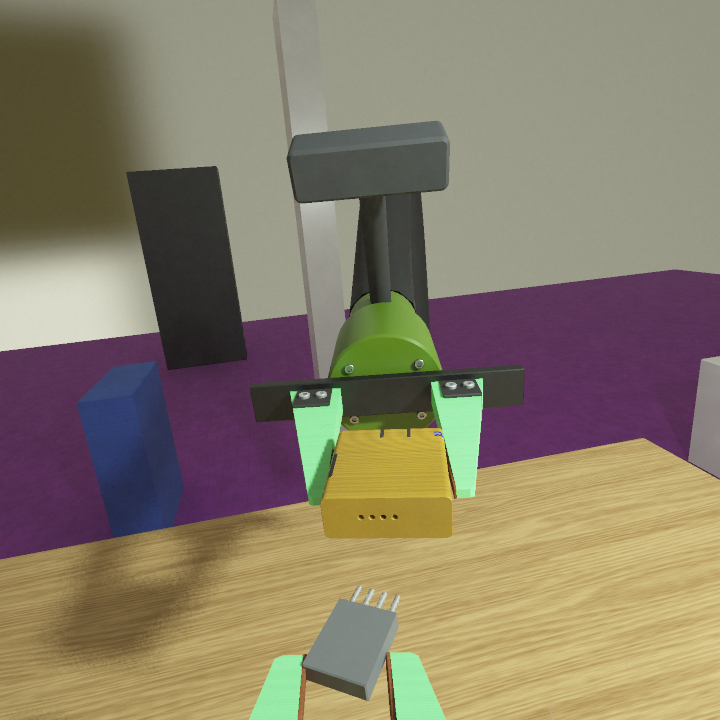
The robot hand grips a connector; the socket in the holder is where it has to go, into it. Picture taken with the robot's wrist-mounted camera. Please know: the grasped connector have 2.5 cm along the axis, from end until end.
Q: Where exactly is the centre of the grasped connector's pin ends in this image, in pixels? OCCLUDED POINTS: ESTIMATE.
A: (378, 592)
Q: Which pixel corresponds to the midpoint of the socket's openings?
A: (377, 517)
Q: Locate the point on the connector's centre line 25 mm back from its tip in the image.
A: (334, 682)
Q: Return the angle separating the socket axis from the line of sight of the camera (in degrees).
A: 40°
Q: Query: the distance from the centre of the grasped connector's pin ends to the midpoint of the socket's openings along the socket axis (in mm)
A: 29 mm
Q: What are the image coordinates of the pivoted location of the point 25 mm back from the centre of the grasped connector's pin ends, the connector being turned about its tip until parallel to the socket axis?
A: (371, 690)
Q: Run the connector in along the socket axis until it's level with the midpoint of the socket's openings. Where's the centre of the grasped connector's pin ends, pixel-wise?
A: (384, 516)
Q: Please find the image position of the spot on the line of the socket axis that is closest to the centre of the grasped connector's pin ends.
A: (370, 592)
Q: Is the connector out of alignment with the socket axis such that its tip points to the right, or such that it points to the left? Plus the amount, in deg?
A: right, 18°
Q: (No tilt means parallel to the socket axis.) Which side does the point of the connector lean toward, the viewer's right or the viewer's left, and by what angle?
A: The viewer's right, 18°
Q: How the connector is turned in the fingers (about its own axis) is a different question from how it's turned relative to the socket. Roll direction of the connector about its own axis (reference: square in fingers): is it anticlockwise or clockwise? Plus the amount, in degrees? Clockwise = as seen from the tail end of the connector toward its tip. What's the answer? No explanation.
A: anticlockwise, 8°
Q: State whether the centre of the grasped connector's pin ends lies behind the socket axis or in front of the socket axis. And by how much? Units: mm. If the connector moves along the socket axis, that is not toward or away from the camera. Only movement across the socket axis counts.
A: 0 mm
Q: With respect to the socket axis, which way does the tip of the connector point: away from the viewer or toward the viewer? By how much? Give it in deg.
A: toward, 1°
